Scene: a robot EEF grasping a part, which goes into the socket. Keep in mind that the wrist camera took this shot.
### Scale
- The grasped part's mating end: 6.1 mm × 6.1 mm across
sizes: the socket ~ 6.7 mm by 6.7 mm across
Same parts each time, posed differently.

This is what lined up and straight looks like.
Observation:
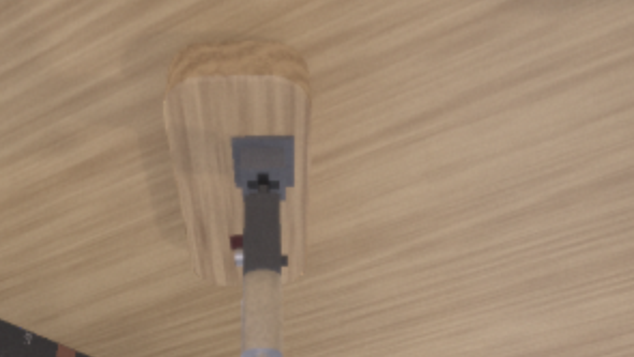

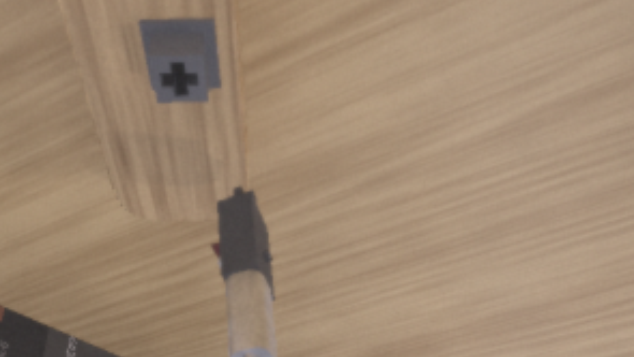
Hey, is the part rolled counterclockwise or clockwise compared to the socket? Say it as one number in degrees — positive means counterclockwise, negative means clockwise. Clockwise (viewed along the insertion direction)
15.6
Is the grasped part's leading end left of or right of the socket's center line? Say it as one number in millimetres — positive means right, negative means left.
13.8
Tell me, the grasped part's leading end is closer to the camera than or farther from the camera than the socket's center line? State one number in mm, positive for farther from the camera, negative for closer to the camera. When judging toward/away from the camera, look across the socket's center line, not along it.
27.0
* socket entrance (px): [179, 79]
